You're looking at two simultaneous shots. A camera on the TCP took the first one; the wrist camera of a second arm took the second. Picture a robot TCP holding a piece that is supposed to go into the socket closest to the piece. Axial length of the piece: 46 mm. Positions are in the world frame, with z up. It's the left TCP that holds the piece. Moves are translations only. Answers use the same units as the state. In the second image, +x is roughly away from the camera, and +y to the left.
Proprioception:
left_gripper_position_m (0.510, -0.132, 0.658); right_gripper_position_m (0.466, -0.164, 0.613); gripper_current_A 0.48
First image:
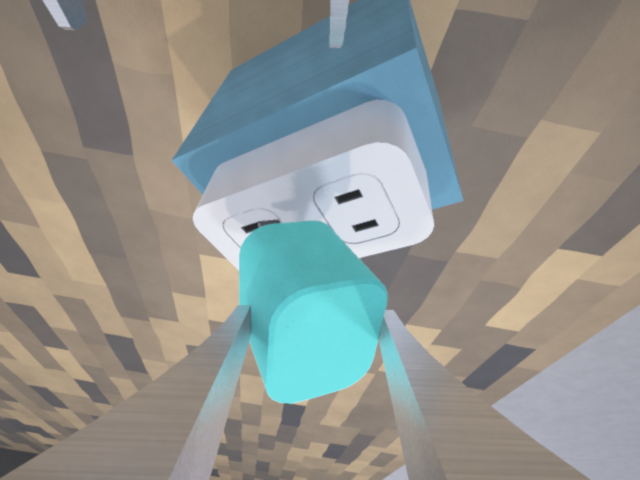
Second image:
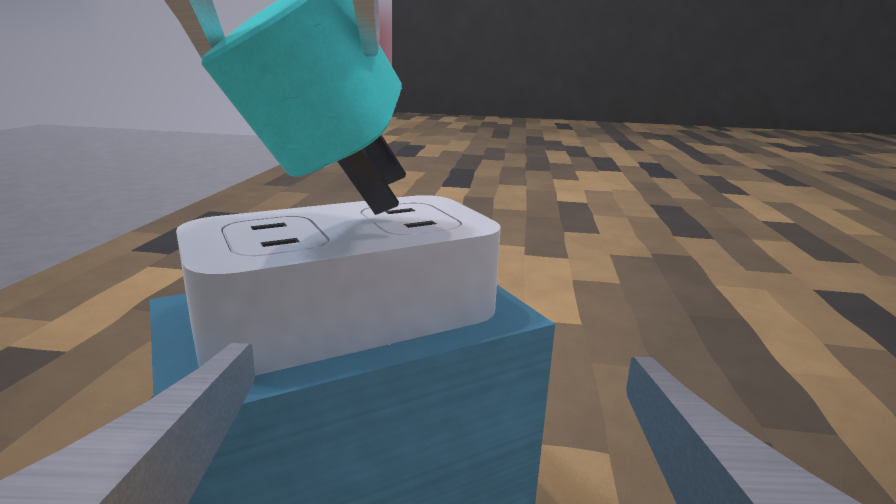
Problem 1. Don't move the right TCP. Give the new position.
(0.466, -0.164, 0.613)
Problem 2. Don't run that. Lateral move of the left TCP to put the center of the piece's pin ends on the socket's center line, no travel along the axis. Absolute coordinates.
(0.519, -0.136, 0.658)
